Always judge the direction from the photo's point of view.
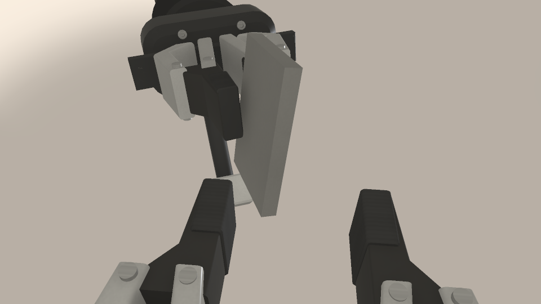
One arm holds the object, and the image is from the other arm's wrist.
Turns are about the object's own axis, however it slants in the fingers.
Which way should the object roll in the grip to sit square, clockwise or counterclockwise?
Counterclockwise
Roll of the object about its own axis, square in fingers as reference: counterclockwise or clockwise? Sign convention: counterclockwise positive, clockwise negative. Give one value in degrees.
-12
